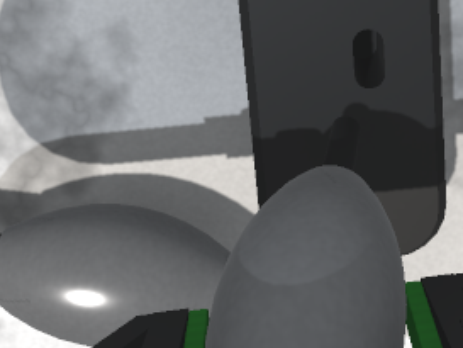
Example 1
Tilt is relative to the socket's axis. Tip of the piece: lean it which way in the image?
Left
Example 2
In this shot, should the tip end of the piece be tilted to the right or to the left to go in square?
It should be tilted to the left.
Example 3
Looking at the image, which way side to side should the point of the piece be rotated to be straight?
Left
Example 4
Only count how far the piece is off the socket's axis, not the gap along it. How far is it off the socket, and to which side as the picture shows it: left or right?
5 mm to the left
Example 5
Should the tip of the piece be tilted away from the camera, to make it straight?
Yes
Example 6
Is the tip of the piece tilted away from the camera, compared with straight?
No
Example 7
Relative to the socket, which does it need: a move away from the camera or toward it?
toward
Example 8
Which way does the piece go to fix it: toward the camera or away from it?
Toward the camera, 8 mm.
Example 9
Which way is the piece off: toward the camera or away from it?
Away from the camera, 8 mm.
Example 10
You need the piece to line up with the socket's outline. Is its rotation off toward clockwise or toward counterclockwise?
It's off toward clockwise.
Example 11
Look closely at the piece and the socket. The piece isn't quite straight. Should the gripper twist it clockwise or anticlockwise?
anticlockwise
